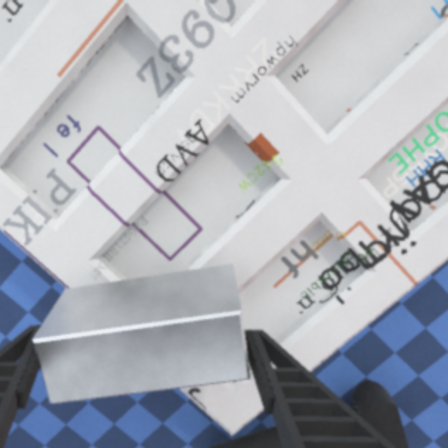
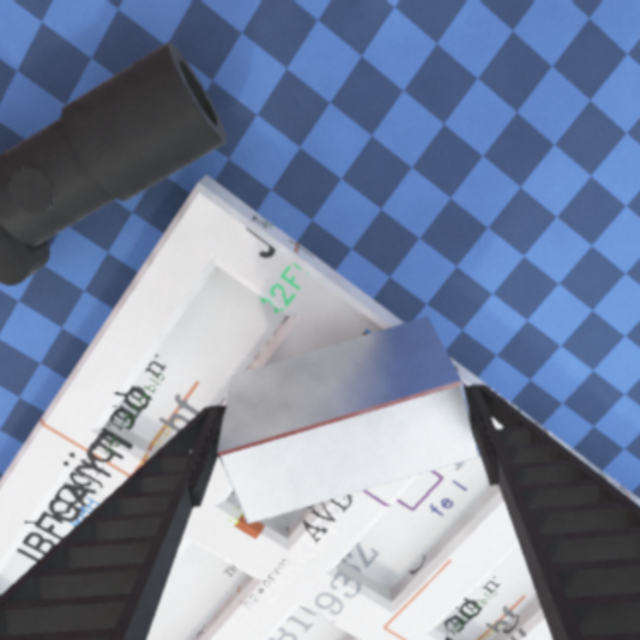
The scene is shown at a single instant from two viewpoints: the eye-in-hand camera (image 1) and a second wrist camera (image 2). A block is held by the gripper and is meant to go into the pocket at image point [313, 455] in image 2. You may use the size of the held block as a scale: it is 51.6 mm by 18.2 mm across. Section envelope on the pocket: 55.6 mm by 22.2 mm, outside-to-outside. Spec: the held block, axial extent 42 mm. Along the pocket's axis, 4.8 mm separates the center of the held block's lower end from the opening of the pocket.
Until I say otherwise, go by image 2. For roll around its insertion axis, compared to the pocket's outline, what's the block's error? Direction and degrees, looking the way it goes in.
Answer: Clockwise 36°
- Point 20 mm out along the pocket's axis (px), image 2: [312, 493]
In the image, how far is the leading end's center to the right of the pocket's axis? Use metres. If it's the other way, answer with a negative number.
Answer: 0.0070
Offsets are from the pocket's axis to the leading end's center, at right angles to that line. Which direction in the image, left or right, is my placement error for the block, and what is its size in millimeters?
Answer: Right, 7.0 mm
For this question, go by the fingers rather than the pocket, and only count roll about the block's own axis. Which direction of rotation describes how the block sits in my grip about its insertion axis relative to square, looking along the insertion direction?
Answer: Counterclockwise
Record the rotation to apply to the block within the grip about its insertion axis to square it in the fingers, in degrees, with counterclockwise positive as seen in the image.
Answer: -11°
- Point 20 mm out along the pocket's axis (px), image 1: [187, 238]
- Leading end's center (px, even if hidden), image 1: [153, 303]
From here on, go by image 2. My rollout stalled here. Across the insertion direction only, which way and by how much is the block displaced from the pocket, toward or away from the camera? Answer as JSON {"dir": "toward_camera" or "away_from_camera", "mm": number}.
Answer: {"dir": "toward_camera", "mm": 25.4}
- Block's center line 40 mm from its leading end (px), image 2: [350, 451]
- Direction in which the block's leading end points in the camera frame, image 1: [0.08, -0.38, 0.92]
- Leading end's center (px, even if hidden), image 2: [338, 376]
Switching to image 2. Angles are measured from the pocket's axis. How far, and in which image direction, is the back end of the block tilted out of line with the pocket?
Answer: 2° to the right
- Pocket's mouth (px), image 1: [186, 221]
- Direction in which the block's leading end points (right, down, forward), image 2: [-0.07, -0.43, 0.90]
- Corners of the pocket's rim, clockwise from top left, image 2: [342, 357], [408, 404], [287, 542], [223, 504]
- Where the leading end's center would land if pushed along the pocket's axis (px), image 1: [153, 298]
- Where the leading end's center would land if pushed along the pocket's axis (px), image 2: [338, 369]
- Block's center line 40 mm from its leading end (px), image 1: [141, 357]
